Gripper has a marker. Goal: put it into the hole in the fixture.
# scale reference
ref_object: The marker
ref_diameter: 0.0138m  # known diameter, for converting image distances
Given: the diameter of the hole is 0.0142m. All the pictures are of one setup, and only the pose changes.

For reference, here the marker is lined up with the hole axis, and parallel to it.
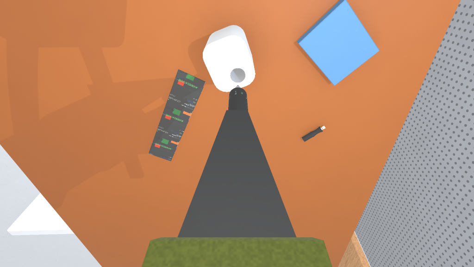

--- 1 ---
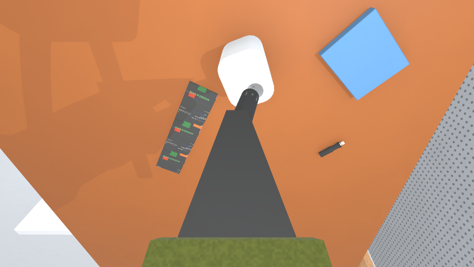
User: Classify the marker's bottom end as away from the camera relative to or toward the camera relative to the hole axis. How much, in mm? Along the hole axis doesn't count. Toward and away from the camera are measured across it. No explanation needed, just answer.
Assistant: Toward, 4.2 mm
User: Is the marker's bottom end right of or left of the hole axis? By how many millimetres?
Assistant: Left, 0.8 mm
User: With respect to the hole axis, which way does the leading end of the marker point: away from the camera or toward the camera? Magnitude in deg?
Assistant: Away, 2°

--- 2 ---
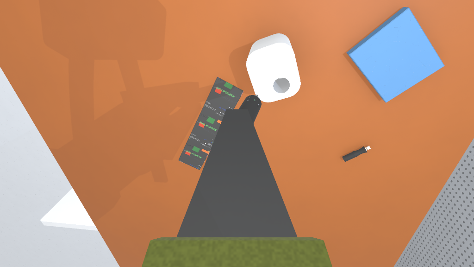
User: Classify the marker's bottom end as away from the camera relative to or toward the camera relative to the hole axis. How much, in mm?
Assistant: Away, 4.7 mm
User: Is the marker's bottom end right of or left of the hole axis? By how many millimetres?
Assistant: Left, 20.5 mm
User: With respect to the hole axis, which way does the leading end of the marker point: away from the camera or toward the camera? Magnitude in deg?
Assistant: Away, 3°

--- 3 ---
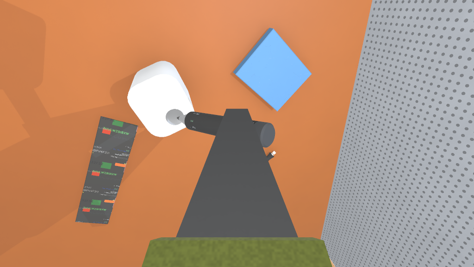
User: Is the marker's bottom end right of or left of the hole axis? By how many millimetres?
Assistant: Right, 1.9 mm
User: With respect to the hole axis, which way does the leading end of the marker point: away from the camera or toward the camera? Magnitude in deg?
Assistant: Away, 13°
